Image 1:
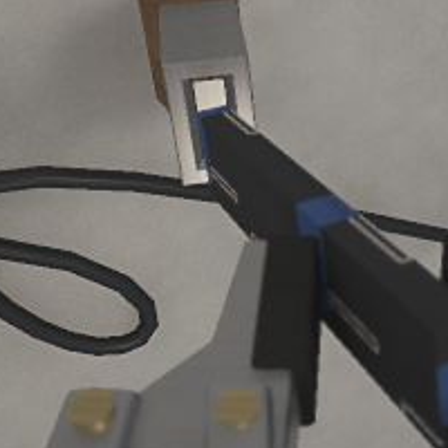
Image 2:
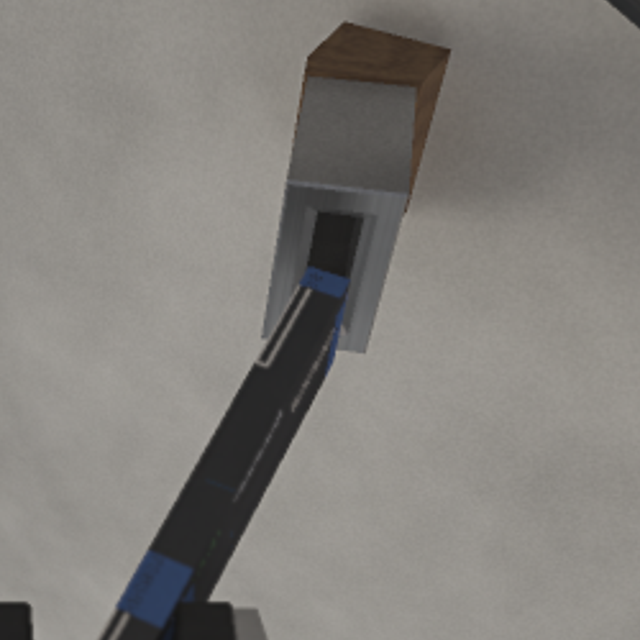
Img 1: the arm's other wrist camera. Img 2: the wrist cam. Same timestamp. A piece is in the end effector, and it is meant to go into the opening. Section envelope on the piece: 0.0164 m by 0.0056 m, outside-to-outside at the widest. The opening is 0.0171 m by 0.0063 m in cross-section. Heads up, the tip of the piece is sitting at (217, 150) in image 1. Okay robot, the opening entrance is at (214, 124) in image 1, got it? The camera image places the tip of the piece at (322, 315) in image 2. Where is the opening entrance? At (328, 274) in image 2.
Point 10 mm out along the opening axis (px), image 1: (217, 151)
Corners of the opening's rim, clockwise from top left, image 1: (191, 86), (225, 82), (235, 159), (203, 163)
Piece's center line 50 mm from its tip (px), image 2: (156, 619)
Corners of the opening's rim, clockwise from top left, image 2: (316, 218), (363, 223), (339, 326), (296, 320)
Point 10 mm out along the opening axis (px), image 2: (321, 319)
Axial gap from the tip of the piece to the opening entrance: 9.4 mm
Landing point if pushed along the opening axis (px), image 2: (328, 273)
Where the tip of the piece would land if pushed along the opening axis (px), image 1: (214, 124)
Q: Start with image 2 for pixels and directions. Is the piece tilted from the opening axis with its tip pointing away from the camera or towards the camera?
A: Towards
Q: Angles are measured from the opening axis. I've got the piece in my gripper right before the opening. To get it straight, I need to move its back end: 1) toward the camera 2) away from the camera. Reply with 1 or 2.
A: 1
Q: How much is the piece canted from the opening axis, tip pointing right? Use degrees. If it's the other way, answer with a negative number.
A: 15.9
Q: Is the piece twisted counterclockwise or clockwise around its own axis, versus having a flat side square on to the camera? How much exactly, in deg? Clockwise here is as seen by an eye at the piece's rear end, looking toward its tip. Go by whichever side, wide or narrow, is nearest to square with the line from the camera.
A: Counterclockwise, 12.8°
